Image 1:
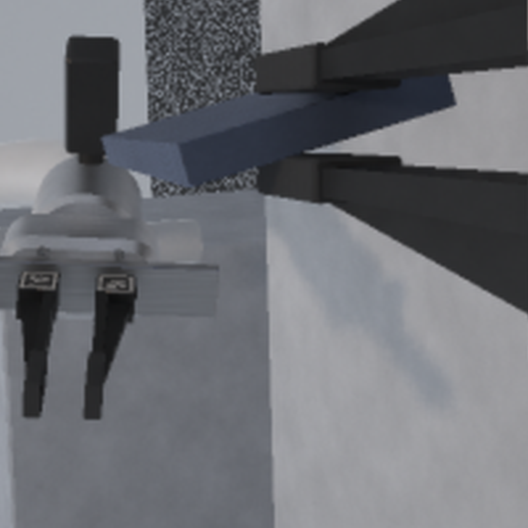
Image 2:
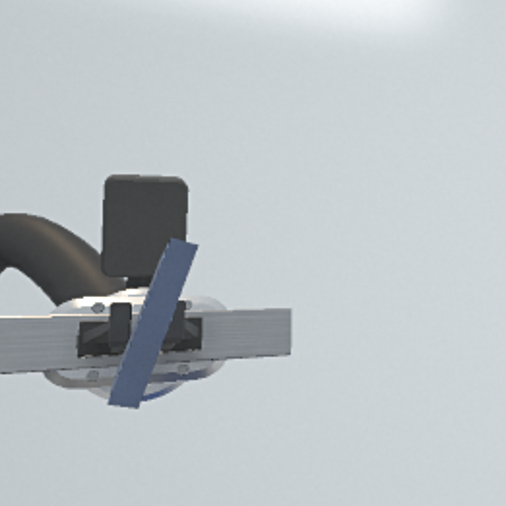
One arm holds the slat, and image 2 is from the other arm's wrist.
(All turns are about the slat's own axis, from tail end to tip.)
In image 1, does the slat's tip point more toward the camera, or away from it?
away
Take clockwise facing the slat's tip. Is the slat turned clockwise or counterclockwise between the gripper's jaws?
clockwise
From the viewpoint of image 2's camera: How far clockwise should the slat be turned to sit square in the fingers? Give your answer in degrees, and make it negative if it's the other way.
-15
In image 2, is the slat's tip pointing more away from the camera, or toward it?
toward
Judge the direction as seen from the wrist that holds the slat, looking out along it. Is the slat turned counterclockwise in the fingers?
yes
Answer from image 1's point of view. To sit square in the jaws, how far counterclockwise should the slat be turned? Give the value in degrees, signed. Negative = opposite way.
-15
